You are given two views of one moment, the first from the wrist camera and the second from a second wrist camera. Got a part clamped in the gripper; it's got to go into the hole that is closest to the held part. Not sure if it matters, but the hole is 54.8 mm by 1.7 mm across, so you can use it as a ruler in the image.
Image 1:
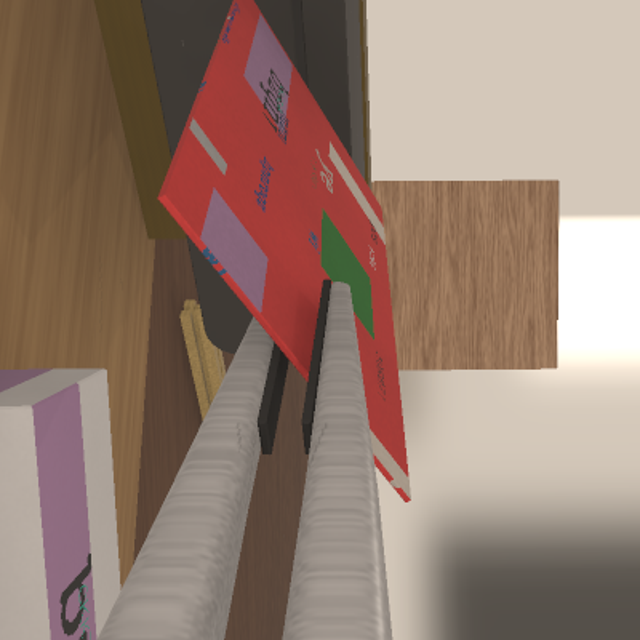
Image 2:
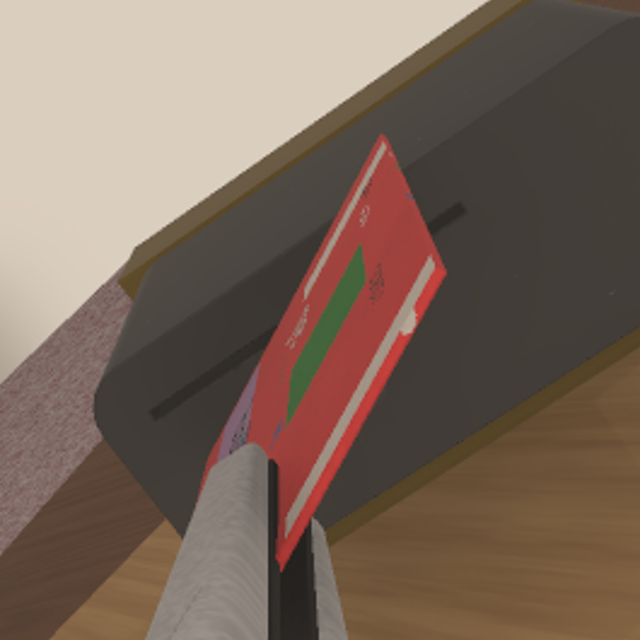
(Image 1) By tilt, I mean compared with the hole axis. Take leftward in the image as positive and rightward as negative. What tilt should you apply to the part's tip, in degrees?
-3°

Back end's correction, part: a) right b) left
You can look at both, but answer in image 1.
b

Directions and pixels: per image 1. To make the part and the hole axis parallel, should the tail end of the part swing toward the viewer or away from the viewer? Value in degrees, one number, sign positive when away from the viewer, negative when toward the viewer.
1

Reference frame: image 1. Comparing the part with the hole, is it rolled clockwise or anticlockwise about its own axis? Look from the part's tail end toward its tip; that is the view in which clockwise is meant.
anticlockwise

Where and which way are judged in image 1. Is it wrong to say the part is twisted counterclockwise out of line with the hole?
No

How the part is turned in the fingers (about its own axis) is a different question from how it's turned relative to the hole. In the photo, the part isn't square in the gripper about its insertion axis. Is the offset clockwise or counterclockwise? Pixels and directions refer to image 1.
Counterclockwise

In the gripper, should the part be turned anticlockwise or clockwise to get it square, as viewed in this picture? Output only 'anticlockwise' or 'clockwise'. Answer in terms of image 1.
clockwise
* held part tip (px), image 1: (317, 106)
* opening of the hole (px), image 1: (304, 104)
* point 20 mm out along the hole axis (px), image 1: (294, 144)
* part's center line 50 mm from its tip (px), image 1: (311, 226)
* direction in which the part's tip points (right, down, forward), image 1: [-0.07, -0.60, 0.79]
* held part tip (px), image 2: (294, 300)
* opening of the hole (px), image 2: (305, 314)
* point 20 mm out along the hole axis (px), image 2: (307, 361)
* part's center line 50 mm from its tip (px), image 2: (282, 420)
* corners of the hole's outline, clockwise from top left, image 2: (153, 410), (455, 205), (462, 215), (160, 418)
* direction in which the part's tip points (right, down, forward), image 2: [0.04, -0.15, 0.99]
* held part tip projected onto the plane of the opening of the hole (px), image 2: (294, 299)
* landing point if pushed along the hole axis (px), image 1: (317, 105)
